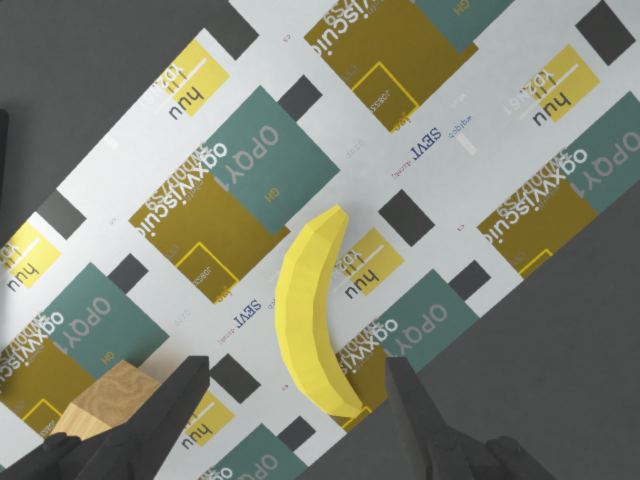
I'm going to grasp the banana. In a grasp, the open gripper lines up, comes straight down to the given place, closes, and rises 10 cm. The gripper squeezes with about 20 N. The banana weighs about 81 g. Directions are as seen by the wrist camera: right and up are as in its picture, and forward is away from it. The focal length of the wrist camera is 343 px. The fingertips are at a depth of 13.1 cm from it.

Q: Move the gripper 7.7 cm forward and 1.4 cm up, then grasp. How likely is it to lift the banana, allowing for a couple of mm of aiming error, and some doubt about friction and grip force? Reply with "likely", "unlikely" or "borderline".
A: unlikely

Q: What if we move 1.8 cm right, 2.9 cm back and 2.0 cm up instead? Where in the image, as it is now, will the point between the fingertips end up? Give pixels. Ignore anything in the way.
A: (352, 343)

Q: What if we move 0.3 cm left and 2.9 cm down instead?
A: (290, 447)
